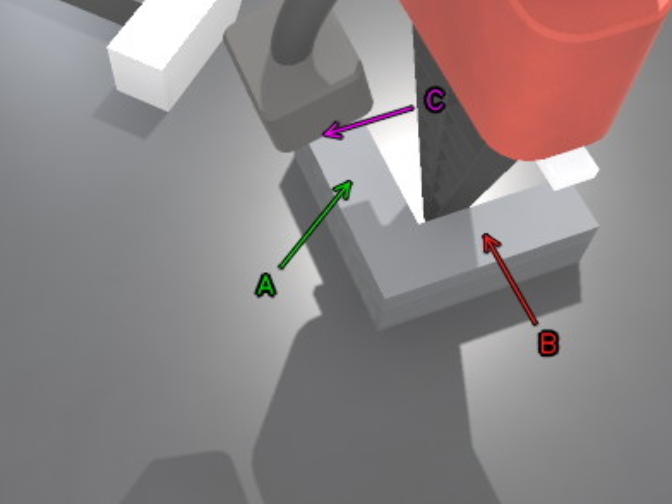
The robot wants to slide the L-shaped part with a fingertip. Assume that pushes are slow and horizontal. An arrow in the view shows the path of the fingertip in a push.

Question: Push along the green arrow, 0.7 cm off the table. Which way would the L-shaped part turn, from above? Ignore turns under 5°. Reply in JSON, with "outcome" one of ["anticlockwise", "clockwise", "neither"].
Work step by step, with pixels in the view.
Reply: The push goes from (280, 267) to (348, 183).
In the view, it goes mostly up.
The center of mass is at (420, 224). Projected to the push's height, it's at (417, 234).
The push's line passes left of the center of mass.
Pushing up, left of the center of mass, turns it clockwise.
Answer: {"outcome": "clockwise"}
